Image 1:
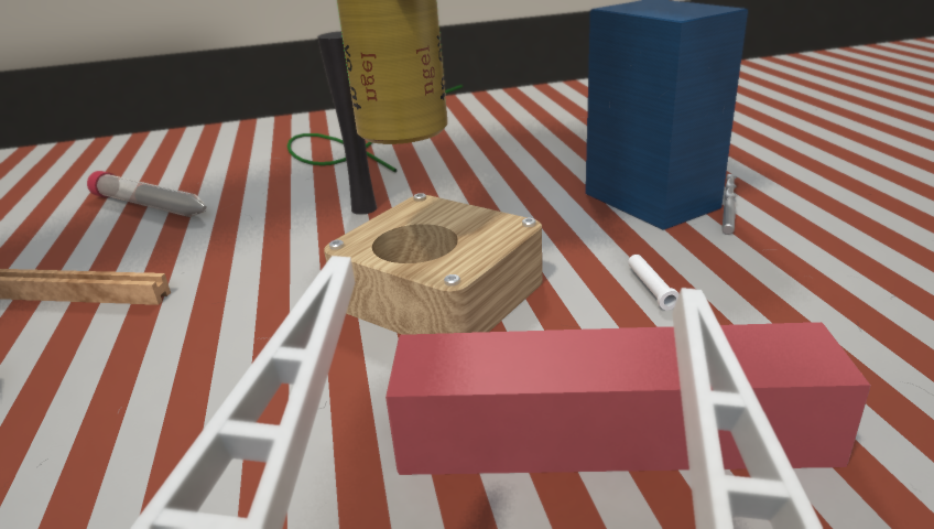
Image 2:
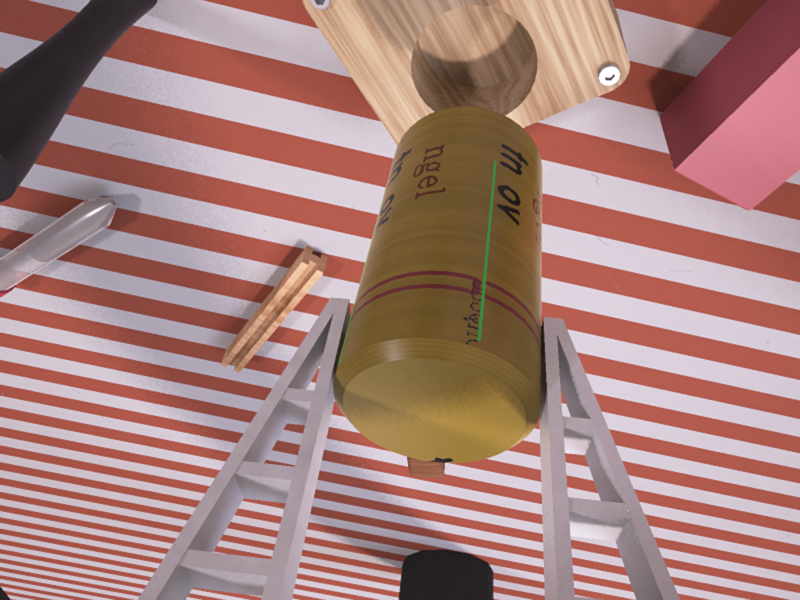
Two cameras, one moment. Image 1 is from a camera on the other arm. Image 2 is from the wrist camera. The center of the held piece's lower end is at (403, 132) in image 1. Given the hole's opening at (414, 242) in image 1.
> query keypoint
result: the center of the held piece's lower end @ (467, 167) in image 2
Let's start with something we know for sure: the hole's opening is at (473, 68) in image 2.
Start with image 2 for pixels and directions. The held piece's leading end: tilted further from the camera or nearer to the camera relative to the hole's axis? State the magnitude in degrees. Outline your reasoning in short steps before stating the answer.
Leading end at (467, 167)
50 mm back along its center line: (442, 346)
If it were straight, that would be at (453, 347)
The difference has a component of 0.1 px further from the camera
At about 3.81 px/mm, that's 0.1 / 3.81 = 0.0 mm
Its tail end leans asin(0.0 / 50) = 0° that way
Answer: 0°
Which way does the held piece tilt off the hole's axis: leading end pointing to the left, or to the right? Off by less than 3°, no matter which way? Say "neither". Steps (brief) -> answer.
Leading end at (467, 167)
50 mm back along its center line: (442, 346)
If it were straight, that would be at (453, 347)
The difference has a component of 11.2 px to the left
At about 6.09 px/mm, that's 11.2 / 6.09 = 1.8 mm
Its tail end leans asin(1.8 / 50) = 2° that way, so its leading end points to the right
Answer: neither
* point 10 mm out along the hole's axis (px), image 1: (412, 219)
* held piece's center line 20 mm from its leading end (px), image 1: (396, 74)
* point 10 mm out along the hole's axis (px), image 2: (471, 88)
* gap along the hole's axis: 43.5 mm
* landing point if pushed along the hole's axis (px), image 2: (474, 68)
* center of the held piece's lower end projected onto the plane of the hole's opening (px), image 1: (415, 243)
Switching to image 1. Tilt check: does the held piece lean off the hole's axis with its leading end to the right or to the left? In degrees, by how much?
1° right
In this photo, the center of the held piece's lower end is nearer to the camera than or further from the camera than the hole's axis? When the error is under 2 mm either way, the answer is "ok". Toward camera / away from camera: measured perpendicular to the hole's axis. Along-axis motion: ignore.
ok
